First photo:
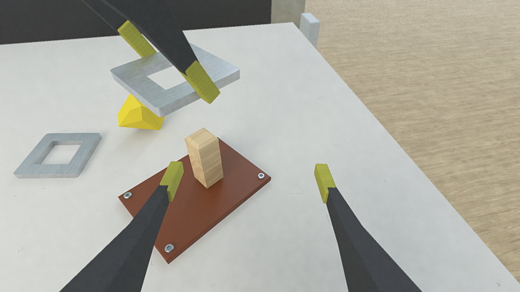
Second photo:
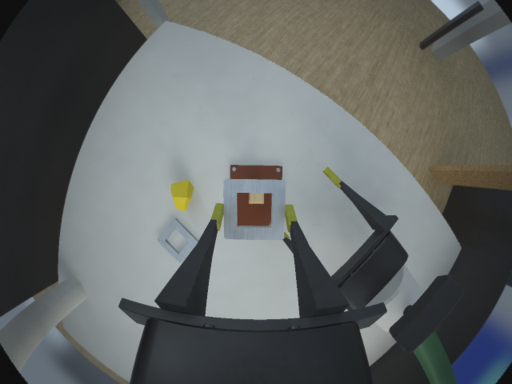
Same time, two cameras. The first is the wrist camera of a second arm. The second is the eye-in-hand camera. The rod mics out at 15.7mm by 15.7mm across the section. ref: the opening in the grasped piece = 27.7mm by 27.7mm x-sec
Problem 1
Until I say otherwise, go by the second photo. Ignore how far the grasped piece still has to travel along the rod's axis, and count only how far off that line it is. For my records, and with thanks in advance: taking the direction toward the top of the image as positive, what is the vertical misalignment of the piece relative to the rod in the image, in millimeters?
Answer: -5.9 mm
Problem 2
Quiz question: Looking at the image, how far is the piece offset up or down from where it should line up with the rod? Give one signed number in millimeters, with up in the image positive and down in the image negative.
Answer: -5.9 mm
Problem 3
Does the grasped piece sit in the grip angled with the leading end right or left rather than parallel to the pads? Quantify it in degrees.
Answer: Can't tell exactly from this view: somewhere between 15° left and 21° right. I'd look again from closer, or from another side.
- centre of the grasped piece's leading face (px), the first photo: [177, 78]
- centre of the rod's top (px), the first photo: [200, 136]
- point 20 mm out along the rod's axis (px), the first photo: [195, 111]
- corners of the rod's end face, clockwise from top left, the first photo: [188, 136], [202, 127], [213, 136], [198, 144]
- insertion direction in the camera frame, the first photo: [-0.01, 0.72, 0.70]
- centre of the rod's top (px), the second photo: [256, 196]
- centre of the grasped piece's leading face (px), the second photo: [254, 209]
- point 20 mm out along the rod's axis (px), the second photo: [256, 198]
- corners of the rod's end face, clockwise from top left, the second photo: [250, 190], [262, 190], [262, 202], [250, 201]
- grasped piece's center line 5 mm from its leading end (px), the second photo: [254, 210]
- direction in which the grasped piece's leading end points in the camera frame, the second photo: [-0.03, -0.09, 1.00]
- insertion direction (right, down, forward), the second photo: [-0.03, -0.09, 1.00]
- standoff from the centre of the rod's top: 43.9 mm
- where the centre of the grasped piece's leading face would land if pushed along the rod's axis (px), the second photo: [254, 202]
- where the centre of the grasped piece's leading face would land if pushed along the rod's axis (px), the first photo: [191, 139]
